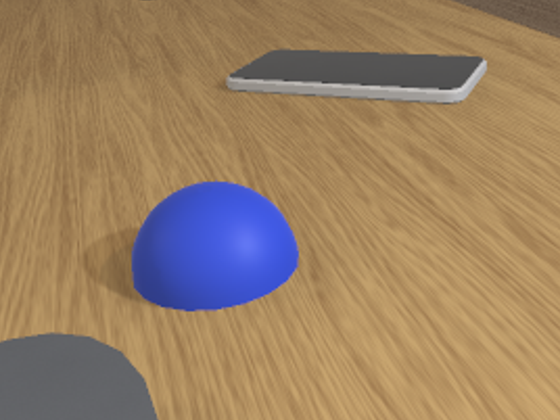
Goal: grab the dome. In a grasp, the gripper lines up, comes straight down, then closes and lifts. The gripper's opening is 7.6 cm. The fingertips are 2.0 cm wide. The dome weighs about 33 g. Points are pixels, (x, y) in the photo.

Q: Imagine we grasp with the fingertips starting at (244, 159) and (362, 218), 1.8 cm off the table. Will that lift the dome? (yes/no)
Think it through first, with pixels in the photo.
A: Way in: clear.
Between the pads: nothing. They close 0.5 cm to the side of it.
Answer: no
